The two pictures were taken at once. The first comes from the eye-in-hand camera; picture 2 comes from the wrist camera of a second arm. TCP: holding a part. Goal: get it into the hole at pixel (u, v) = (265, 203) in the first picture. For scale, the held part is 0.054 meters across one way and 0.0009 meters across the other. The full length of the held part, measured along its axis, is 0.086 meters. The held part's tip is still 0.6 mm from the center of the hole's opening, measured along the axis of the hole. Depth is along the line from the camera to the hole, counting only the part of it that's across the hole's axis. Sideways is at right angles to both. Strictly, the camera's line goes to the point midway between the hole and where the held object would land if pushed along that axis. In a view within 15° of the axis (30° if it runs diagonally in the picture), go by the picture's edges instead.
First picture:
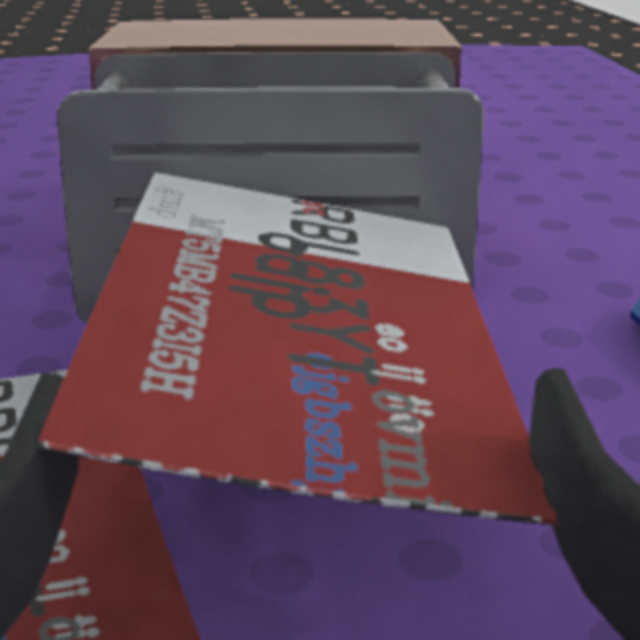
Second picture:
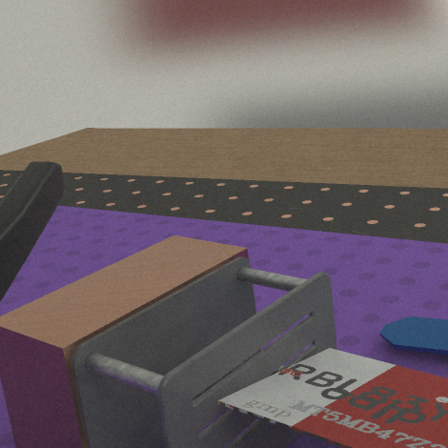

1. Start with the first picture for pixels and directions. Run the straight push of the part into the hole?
No. Roll the part 12 degrees anticlockwise, as seen from its rear end. Shift the part 6.6 mm to the left and 0.8 mm further from the camera. Then guide it straight in.
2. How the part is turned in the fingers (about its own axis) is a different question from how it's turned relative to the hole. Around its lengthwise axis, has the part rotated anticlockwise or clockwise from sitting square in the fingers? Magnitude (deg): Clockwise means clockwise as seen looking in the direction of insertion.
12 degrees clockwise
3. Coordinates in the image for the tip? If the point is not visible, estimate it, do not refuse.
(302, 202)
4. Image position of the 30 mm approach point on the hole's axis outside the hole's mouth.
(259, 269)
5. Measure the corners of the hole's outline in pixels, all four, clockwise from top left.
(119, 200), (413, 198), (413, 207), (120, 209)
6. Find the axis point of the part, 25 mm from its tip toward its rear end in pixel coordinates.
(302, 255)
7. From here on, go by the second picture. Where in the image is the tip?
(278, 372)
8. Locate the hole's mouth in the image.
(263, 384)
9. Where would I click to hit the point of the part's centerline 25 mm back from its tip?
(350, 394)
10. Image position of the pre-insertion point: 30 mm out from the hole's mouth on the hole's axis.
(351, 412)
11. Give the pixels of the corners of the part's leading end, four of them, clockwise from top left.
(220, 398), (326, 348), (326, 351), (220, 401)
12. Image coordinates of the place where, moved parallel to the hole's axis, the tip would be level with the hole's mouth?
(277, 372)
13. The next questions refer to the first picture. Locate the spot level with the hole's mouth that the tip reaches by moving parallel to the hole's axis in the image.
(302, 201)
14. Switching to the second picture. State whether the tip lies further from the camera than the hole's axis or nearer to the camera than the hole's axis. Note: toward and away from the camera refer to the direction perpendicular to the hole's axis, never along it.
Further
